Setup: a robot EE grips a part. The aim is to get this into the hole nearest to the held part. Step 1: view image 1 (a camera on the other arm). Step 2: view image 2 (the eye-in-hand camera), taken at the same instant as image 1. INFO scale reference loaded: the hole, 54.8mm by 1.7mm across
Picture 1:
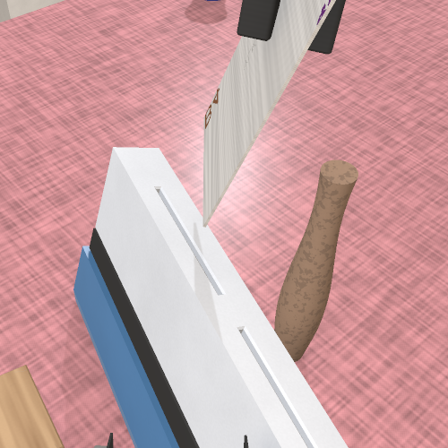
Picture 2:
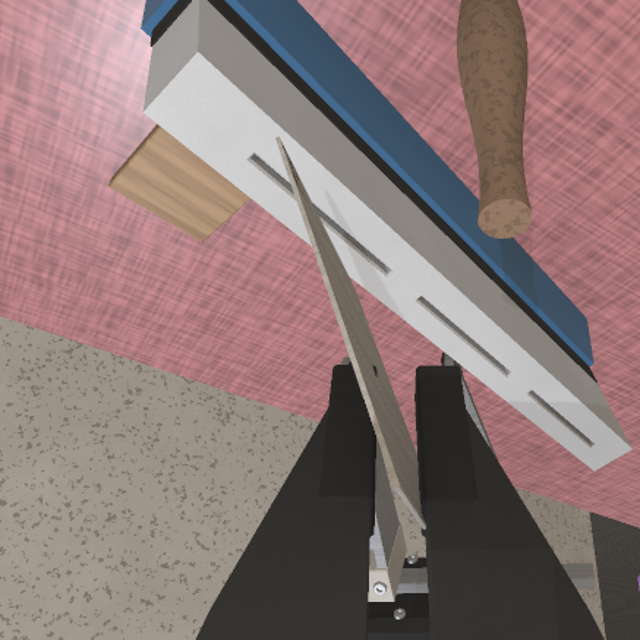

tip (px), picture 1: (204, 168)
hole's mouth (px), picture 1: (187, 236)
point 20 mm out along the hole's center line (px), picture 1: (204, 189)
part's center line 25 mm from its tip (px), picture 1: (234, 109)
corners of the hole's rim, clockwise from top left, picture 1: (156, 188), (161, 188), (222, 291), (218, 292)
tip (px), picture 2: (320, 223)
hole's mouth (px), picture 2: (327, 220)
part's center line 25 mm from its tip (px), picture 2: (346, 295)
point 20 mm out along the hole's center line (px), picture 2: (336, 263)
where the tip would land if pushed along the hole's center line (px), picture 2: (312, 181)
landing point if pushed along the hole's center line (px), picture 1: (188, 214)
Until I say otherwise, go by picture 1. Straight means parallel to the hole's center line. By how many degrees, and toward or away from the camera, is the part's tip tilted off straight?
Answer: 8 degrees, away from the camera.
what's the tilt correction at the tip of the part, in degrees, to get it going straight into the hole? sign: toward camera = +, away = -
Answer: +8°
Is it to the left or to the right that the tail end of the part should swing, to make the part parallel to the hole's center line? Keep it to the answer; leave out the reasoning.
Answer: left
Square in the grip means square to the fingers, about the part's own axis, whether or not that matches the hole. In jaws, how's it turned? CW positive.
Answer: -16°
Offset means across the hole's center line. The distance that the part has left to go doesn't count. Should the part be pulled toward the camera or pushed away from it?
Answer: pulled
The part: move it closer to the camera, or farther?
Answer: Closer
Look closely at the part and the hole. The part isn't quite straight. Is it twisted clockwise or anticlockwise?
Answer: clockwise
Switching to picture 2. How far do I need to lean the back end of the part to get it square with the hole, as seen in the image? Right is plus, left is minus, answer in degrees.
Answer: -6°
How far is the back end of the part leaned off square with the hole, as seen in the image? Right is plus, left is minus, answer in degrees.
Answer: 6°
